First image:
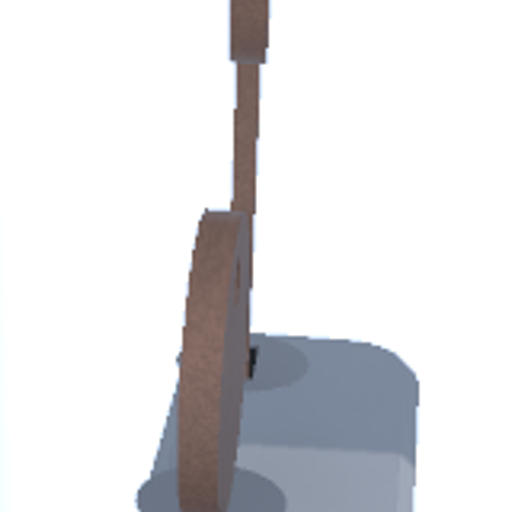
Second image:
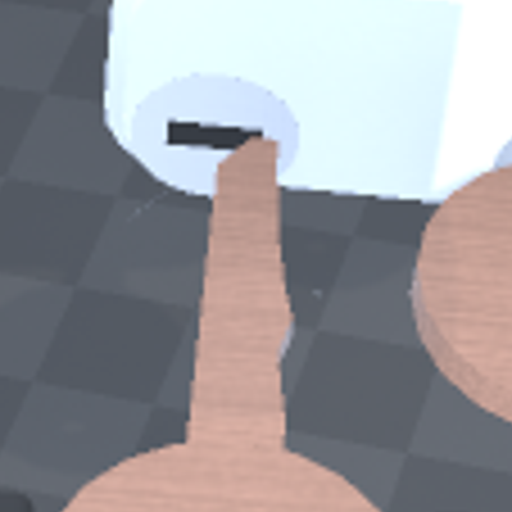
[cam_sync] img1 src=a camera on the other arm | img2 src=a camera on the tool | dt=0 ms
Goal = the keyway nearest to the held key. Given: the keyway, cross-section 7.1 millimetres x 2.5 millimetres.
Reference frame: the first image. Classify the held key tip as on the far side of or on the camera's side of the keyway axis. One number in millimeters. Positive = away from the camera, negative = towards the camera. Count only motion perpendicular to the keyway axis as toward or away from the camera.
-3.8
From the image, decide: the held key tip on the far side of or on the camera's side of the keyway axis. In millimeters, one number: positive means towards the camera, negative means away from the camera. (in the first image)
+3.8
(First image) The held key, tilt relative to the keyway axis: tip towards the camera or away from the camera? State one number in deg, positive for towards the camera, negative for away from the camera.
+1
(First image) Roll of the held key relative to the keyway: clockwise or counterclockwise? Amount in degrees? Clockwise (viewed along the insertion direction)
4° counterclockwise
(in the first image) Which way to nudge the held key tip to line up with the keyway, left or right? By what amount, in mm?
0.5 mm right
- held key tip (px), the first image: [236, 374]
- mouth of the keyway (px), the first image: [242, 362]
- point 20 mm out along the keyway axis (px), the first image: [250, 157]
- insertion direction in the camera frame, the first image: [-0.04, 0.82, 0.57]
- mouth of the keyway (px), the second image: [214, 136]
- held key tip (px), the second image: [264, 148]
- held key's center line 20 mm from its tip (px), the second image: [245, 353]
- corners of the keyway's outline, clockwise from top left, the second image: [168, 119], [263, 129], [260, 153], [166, 143]
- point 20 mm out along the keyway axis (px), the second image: [199, 340]
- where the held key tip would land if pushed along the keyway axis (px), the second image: [265, 143]
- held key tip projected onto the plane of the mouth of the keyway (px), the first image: [236, 379]
